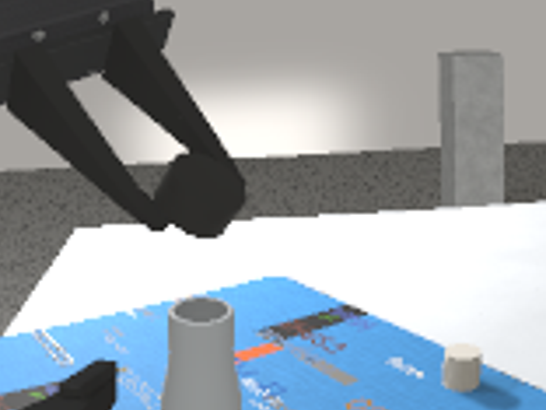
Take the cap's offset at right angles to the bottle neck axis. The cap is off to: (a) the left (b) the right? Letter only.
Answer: a

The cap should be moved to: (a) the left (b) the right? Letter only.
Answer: b

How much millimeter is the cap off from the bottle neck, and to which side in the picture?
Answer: 3.8 mm to the left

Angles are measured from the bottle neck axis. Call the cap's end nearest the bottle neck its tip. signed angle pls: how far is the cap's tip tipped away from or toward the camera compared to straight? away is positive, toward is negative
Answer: +20°

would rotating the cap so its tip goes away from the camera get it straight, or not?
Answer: no

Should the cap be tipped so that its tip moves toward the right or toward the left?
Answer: Its tip should move toward the right.

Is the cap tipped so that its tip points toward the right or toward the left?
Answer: Its tip points toward the left.

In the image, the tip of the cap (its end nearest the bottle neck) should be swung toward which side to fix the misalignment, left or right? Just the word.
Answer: right
